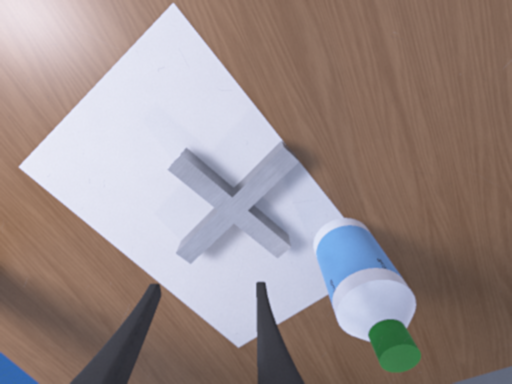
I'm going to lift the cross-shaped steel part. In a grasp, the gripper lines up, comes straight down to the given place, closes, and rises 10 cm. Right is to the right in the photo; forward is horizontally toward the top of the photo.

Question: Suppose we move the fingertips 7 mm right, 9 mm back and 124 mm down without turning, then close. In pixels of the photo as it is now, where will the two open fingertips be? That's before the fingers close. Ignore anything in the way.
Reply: [205, 207] and [261, 206]

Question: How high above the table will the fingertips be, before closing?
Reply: 17 mm

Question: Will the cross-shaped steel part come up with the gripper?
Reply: Yes

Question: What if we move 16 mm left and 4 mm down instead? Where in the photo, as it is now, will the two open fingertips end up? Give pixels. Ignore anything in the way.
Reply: [135, 284] and [229, 283]

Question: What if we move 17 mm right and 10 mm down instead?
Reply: [192, 278] and [282, 276]

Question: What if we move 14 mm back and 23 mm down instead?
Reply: [173, 281] and [255, 280]

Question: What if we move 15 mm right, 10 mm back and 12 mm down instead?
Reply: [191, 288] and [279, 286]

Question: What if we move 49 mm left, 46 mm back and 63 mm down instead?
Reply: [131, 279] and [197, 278]

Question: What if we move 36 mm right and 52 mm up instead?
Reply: [209, 376] and [342, 374]

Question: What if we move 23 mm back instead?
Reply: [165, 318] and [256, 316]

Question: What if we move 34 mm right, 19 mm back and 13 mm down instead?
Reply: [222, 298] and [307, 296]
